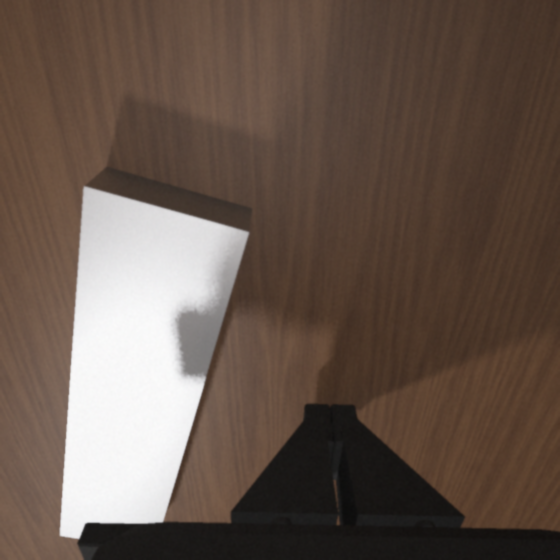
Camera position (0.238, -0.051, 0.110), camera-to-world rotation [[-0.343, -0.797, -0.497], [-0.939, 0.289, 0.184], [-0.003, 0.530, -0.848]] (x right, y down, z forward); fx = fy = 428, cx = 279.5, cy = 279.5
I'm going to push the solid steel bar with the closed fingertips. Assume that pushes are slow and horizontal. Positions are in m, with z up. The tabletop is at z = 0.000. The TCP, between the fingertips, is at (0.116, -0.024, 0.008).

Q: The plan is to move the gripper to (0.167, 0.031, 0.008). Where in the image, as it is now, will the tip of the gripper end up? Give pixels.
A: (118, 360)

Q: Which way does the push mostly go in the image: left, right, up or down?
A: left

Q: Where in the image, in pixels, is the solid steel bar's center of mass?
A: (136, 405)

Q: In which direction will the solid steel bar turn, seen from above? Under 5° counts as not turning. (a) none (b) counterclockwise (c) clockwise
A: b
